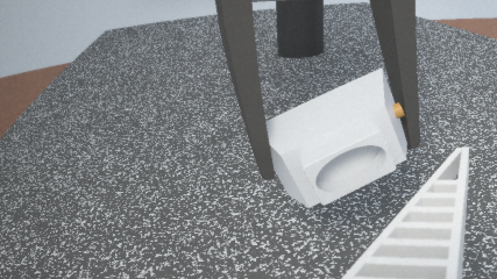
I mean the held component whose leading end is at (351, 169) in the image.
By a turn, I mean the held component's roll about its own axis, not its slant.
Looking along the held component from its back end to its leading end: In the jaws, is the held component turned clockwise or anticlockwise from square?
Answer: clockwise
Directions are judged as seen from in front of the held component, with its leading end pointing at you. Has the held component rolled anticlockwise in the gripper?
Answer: yes
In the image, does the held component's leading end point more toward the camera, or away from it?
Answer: toward
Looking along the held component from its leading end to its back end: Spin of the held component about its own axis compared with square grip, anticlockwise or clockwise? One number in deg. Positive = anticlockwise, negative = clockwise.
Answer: 20
